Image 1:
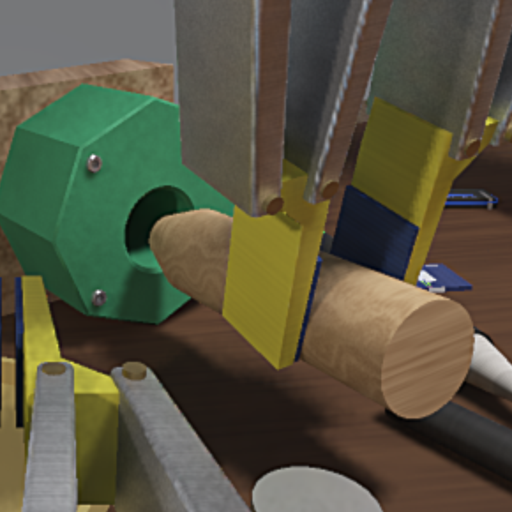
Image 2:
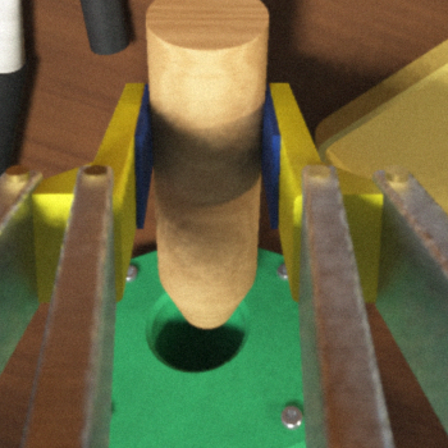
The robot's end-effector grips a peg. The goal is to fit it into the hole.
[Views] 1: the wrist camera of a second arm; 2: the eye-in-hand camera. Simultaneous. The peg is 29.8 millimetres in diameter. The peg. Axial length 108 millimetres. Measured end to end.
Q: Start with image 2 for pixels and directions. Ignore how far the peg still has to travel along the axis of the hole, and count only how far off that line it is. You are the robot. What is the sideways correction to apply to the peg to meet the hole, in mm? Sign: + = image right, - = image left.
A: -3.8 mm

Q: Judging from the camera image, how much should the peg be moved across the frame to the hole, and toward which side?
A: 3.8 mm toward the left

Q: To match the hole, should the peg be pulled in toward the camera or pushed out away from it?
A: Pushed out

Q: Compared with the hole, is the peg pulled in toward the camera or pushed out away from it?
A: Pulled in

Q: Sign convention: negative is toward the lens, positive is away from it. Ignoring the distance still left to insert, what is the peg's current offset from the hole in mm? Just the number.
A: -1.6

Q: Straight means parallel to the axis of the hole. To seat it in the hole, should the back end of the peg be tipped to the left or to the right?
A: left

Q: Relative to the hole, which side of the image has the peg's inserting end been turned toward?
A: Left

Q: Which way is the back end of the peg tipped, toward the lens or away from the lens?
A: Toward the lens

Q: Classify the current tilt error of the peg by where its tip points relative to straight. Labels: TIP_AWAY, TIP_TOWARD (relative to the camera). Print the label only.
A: TIP_AWAY
